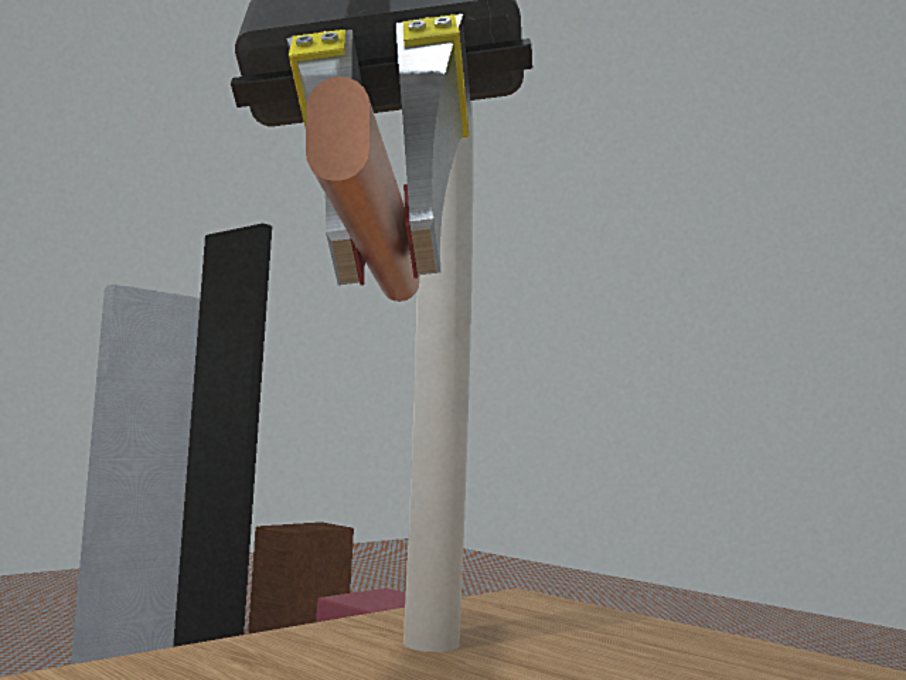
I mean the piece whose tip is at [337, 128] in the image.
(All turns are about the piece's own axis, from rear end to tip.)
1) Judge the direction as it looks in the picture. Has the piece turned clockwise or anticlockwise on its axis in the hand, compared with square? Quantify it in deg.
Clockwise, 5.9°
